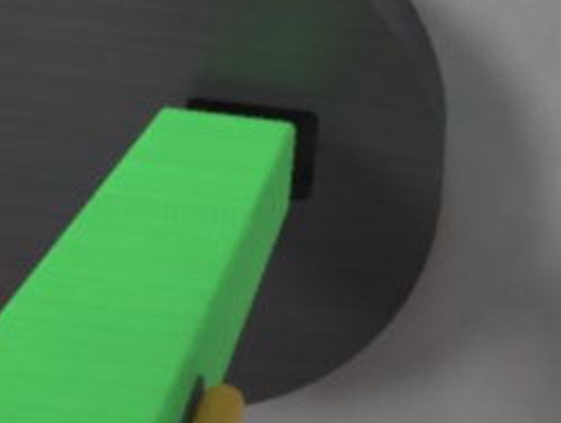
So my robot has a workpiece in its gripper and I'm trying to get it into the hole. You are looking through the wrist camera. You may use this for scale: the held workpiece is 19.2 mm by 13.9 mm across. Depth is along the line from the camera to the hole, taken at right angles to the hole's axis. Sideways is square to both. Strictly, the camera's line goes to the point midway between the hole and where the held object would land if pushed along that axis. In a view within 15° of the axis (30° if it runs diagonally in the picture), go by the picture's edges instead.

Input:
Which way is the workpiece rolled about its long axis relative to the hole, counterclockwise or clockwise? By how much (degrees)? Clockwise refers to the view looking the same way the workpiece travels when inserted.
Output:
0°
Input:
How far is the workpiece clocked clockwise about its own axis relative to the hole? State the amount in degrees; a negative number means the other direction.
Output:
0
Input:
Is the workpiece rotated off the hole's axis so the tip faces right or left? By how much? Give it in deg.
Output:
0°
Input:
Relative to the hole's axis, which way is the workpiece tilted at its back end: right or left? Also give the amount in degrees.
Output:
0°
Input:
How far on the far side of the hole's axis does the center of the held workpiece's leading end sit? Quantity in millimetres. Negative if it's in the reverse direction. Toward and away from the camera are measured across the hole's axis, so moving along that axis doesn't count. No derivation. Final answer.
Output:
0
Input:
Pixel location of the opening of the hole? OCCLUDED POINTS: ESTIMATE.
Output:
[249, 149]
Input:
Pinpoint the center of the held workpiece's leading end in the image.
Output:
[224, 161]
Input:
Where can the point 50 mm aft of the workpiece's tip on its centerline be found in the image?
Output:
[119, 348]
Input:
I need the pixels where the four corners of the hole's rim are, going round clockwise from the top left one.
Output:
[185, 96], [319, 112], [310, 202], [179, 187]
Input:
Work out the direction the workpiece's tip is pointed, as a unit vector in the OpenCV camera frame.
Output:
[-0.01, -0.26, 0.96]
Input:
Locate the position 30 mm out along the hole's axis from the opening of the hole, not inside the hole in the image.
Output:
[203, 238]
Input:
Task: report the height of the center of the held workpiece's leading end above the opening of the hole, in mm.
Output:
8 mm
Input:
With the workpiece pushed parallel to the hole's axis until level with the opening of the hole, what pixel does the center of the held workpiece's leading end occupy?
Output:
[236, 140]
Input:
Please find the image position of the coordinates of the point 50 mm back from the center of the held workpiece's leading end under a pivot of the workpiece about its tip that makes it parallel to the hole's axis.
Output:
[120, 348]
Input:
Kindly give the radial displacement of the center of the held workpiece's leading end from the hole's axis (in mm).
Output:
2 mm
